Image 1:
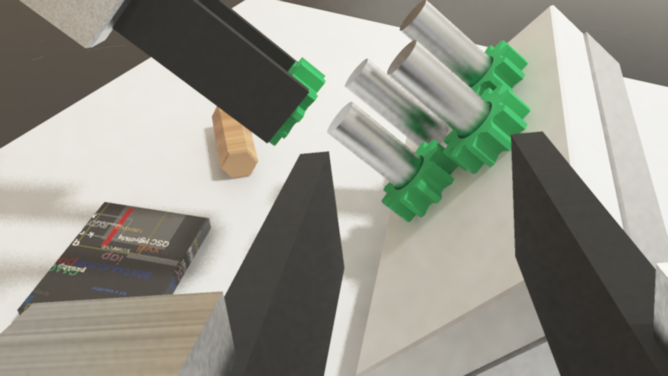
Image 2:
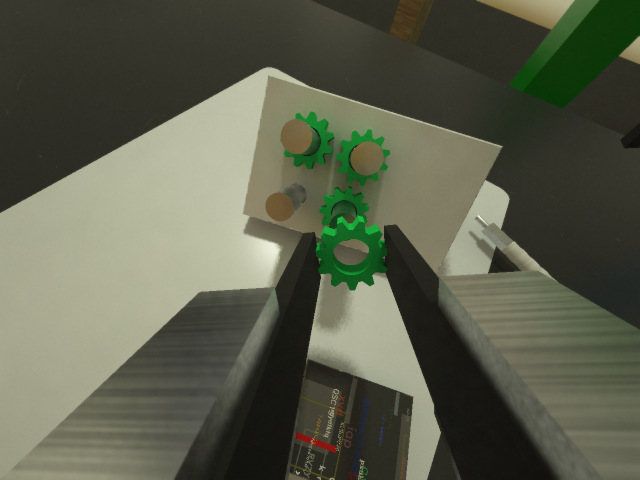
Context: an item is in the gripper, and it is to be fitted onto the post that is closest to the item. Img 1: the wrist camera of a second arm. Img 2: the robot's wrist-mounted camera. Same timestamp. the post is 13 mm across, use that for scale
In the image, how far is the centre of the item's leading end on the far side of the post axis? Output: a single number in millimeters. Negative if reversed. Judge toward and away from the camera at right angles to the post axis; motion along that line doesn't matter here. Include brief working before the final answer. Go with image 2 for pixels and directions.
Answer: Image 2: leading end at (350, 248), post at (343, 227)
Image 1: leading end at (298, 110), post at (339, 117)
Let g be the gap along the axis, d the offset away from image 2's camera, and s the offset to the right in image 2
s ≈ 2.9 mm
In image 2 it looks 8.7 mm out along the axis: 0.26 g + 0.96 d - 0.05 s = 8.7
In image 1 it looks 11.5 mm out along the axis: 0.98 g + 0.05 d - 0.2 s = 11.5
Solving: g = 12.0 mm, d = 6.0 mm
Answer: 6.0
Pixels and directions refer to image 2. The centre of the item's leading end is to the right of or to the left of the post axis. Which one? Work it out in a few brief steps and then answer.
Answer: Leading end at (350, 248), post at (343, 227)
Gap along the axis ≈ 12.1 mm
Pushed straight on, it lands at (350, 239)
Its miss has a component of 6.4 px right
Scale that way ≈ 2.24 px/mm
Offset = 6.4 / 2.24 = 2.9 mm
Answer: Right
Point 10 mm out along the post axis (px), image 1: (315, 98)
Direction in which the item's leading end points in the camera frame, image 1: [0.77, 0.58, 0.28]
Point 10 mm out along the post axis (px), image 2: (343, 233)
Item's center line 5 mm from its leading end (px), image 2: (351, 253)
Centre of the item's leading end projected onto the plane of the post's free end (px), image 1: (328, 133)
